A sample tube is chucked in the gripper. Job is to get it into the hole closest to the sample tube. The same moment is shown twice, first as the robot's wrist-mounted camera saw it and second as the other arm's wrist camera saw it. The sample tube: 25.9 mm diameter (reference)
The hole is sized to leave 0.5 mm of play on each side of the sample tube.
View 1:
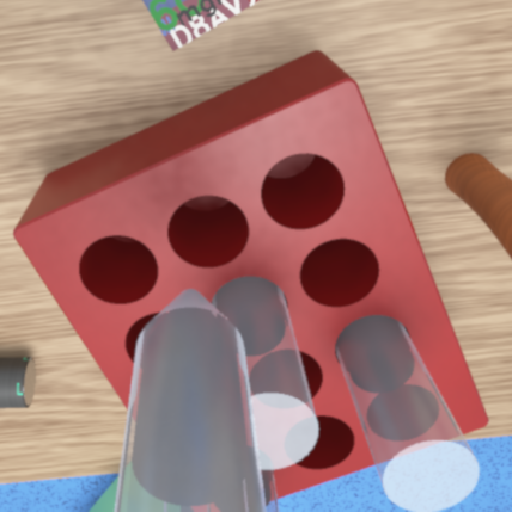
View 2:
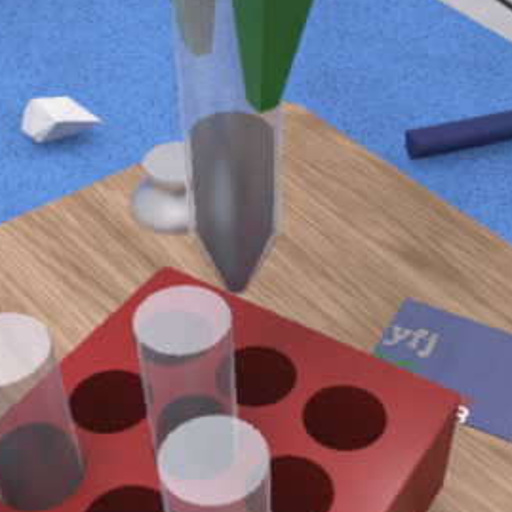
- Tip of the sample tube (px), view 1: [190, 299]
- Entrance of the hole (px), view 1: [208, 232]
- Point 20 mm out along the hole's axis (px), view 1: [210, 264]
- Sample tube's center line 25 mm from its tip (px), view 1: [190, 358]
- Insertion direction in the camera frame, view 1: [0.00, -0.35, 0.94]
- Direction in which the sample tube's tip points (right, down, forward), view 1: [0.00, -0.33, 0.94]
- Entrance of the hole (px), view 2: [255, 375]
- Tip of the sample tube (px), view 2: [236, 289]
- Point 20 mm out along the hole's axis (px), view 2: [254, 332]
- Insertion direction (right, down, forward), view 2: [-0.02, 0.69, 0.72]
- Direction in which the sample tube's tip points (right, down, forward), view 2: [-0.03, 0.70, 0.71]
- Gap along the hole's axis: 34.9 mm
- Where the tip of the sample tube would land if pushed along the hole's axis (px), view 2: [240, 366]
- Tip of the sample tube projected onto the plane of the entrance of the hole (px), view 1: [190, 238]
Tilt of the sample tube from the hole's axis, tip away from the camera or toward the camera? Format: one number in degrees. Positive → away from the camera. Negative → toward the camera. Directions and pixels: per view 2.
-1
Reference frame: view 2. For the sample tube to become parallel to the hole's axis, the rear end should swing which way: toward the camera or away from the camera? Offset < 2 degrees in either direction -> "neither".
neither
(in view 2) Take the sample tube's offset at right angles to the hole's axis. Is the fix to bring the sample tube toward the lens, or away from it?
Toward the lens, 4.2 mm.
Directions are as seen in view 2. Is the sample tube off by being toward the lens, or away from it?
Away from the lens, 4.2 mm.
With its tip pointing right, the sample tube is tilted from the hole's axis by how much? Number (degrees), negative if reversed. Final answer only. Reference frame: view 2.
-1
